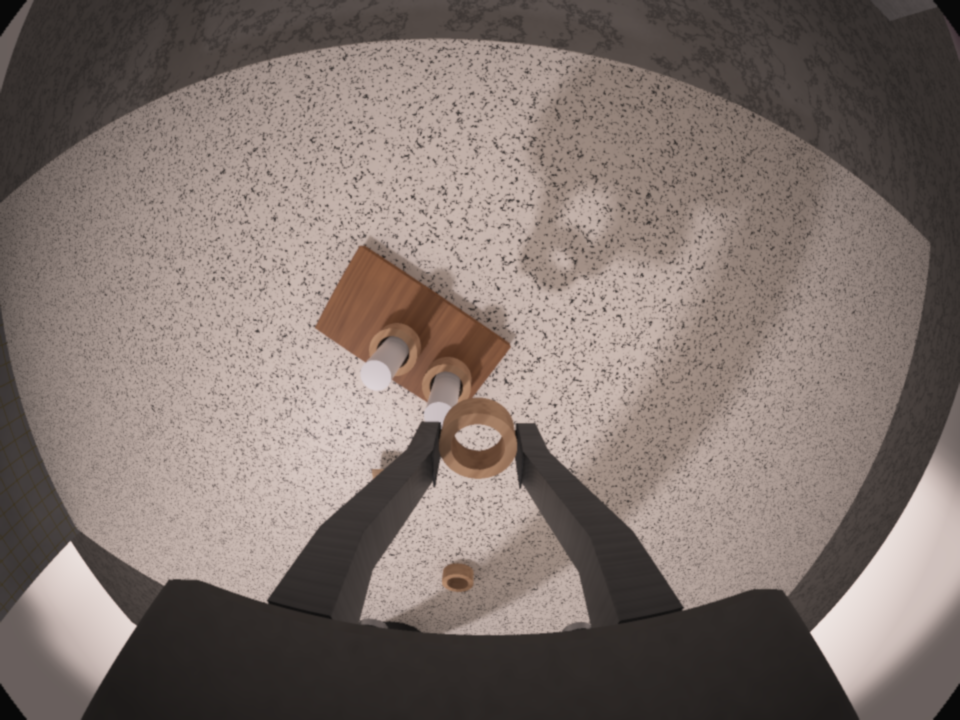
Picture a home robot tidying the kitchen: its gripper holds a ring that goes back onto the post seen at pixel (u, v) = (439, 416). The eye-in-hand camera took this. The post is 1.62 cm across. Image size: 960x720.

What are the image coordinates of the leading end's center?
(478, 429)

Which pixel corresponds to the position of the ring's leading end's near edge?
(483, 397)

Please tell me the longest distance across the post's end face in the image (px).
32

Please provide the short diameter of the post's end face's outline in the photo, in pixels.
28

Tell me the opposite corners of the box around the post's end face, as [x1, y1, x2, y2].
[424, 402, 455, 430]

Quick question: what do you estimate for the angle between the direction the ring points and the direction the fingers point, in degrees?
0

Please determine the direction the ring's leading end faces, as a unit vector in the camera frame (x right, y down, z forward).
[0.00, -0.32, 0.95]

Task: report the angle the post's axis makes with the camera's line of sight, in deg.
28

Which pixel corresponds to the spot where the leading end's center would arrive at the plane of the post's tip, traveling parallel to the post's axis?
(478, 397)

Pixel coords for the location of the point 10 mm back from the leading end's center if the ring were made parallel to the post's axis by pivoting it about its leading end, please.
(478, 442)

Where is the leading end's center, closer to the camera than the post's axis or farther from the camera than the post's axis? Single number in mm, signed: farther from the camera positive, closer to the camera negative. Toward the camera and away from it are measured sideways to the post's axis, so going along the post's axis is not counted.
-13.5

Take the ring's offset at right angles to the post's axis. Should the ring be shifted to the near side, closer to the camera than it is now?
No

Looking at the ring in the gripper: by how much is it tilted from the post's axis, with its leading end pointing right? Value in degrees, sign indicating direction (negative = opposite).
0

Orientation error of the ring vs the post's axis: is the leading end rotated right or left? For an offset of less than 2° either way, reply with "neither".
neither
